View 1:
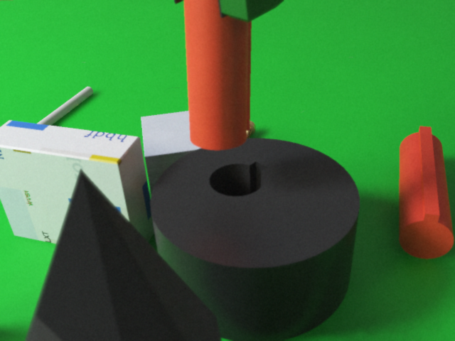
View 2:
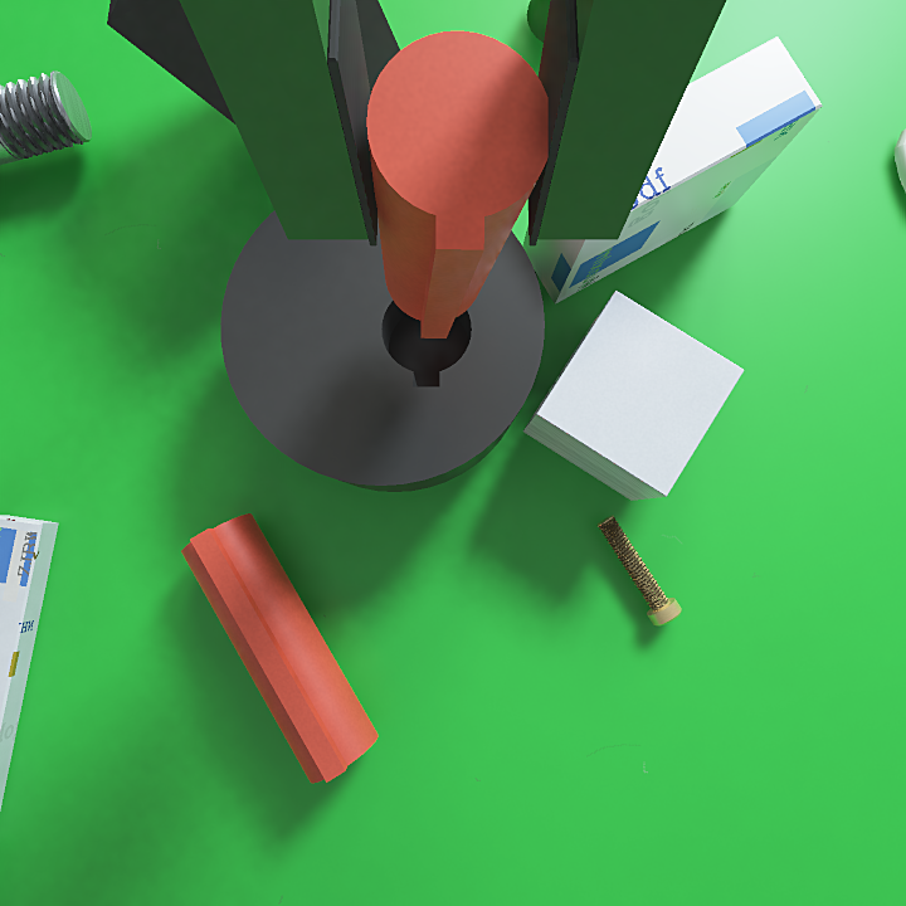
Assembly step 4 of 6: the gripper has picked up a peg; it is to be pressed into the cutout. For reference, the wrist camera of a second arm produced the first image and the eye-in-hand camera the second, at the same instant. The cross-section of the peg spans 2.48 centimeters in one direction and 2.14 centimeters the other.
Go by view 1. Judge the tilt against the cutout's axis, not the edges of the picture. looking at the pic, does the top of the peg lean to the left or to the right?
right
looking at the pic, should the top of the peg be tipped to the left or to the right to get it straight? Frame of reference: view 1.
left
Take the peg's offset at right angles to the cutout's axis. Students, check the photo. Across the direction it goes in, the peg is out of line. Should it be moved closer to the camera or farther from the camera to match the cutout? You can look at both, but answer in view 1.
Farther
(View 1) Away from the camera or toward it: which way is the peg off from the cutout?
toward
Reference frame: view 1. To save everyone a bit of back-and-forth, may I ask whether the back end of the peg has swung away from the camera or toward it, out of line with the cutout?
Away
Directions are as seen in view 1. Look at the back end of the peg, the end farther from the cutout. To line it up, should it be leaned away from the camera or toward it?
Toward it
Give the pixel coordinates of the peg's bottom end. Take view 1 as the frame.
[218, 138]
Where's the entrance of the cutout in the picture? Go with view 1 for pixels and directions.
[236, 179]
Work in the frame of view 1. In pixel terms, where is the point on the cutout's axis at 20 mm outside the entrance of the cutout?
[235, 137]
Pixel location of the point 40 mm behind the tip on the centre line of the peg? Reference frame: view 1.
[216, 30]
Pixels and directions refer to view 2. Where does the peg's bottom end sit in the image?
[433, 273]
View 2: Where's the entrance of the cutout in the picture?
[426, 329]
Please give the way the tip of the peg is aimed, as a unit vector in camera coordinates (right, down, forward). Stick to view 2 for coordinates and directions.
[-0.07, -0.02, 1.00]
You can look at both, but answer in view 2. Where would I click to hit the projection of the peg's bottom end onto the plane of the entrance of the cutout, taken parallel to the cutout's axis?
[436, 304]
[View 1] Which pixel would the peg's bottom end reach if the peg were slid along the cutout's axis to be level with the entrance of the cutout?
[221, 183]
